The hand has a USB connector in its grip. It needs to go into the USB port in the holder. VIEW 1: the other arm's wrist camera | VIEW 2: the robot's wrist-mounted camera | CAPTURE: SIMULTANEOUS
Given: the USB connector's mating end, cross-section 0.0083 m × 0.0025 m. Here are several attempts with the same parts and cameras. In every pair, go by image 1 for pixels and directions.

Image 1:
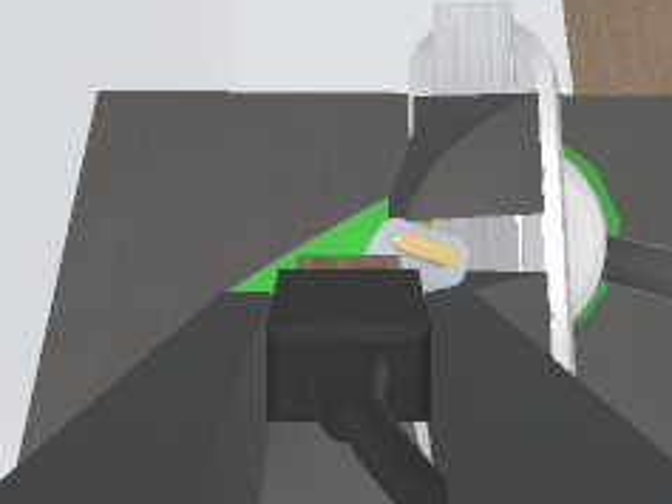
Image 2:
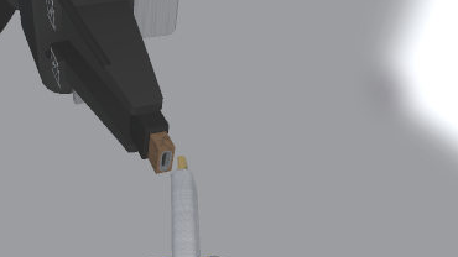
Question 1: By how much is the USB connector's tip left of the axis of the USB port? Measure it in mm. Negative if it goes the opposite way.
-9.9

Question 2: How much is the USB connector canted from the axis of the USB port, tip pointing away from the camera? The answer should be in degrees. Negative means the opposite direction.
-21

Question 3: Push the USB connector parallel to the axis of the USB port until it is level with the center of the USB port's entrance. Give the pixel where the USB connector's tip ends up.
[436, 280]

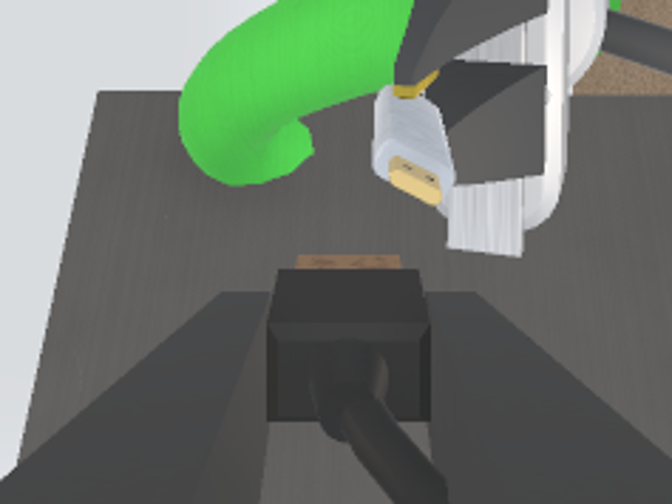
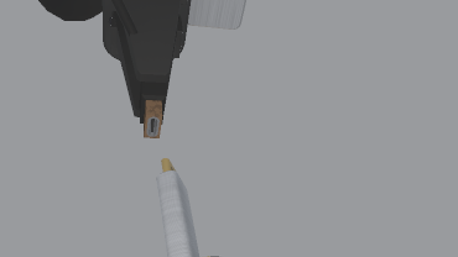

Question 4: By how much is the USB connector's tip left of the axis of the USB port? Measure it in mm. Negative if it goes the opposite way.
-10.0

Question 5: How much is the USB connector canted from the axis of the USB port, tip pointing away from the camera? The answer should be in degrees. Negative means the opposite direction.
5

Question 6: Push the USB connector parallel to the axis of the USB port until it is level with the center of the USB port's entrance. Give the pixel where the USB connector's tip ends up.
[433, 249]

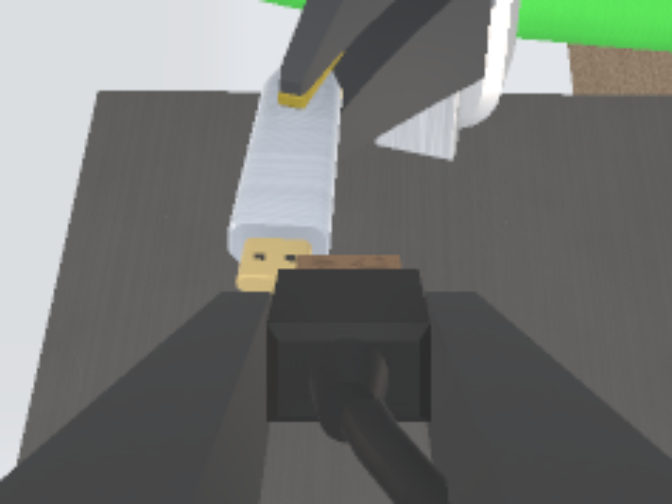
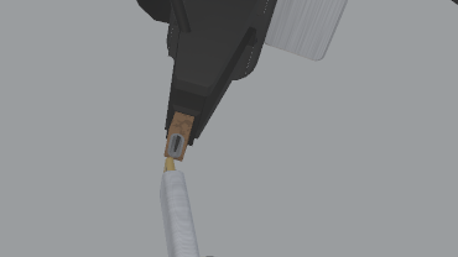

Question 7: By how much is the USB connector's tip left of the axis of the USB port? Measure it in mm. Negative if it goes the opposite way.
8.6

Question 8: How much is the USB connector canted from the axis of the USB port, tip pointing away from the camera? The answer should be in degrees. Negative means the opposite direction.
21

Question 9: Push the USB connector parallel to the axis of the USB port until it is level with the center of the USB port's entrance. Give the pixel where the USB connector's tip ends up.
[271, 287]

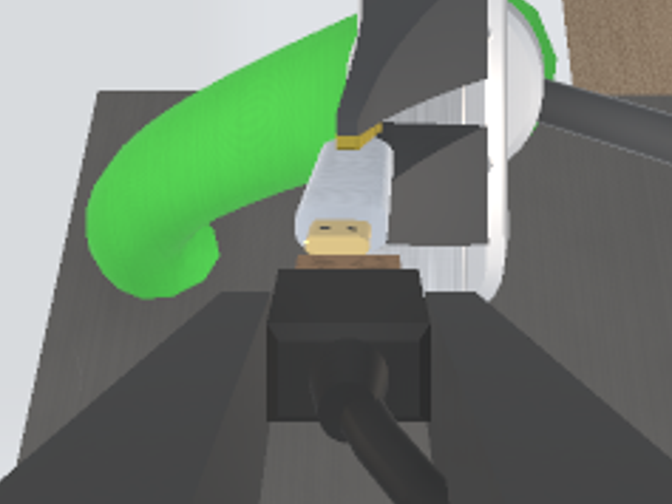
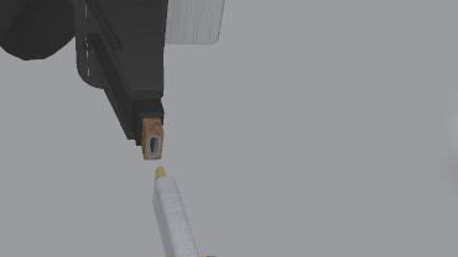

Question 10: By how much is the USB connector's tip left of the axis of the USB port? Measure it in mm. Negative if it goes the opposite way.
1.5

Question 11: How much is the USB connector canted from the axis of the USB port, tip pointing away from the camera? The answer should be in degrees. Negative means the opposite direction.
2

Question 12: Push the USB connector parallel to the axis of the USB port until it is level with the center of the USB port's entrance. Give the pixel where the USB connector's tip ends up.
[335, 280]

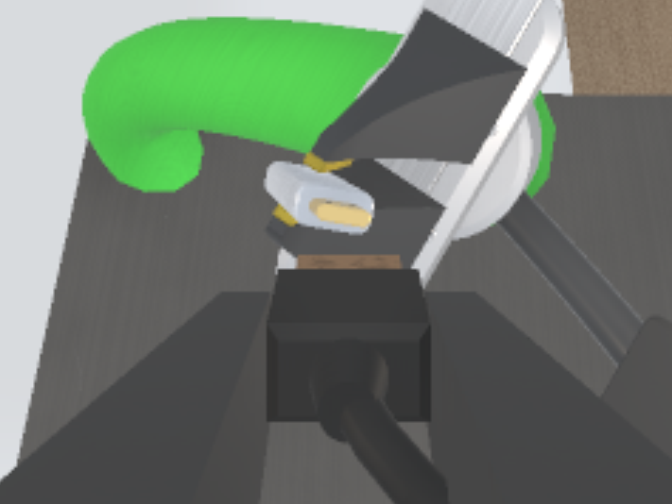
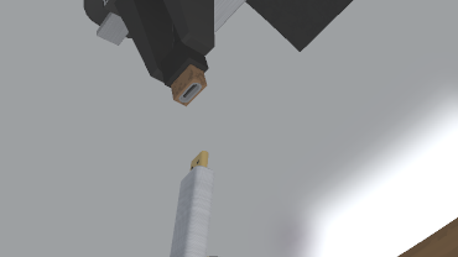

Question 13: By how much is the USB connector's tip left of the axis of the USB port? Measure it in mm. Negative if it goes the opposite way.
0.6

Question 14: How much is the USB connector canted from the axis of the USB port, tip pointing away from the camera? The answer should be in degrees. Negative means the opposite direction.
-8

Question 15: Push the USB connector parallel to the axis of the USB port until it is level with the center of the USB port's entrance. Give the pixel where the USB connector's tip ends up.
[343, 291]

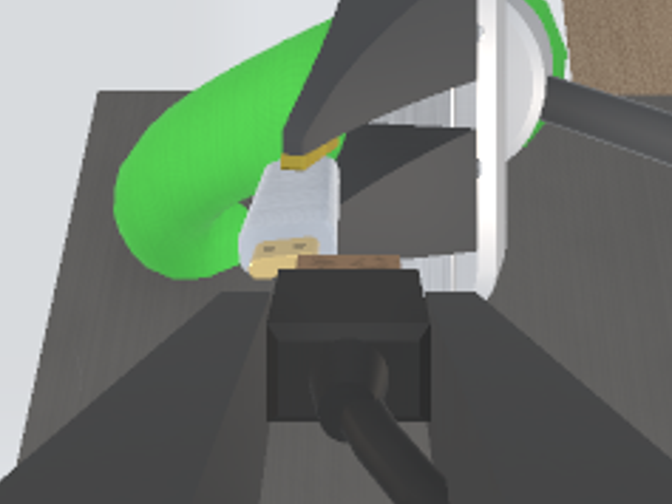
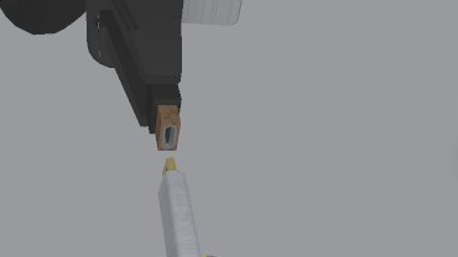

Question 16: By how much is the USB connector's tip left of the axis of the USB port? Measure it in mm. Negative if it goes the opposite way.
7.7

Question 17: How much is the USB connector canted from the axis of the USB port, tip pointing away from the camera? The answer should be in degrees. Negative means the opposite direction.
0

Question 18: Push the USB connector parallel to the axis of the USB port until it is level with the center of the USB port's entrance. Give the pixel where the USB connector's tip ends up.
[280, 281]
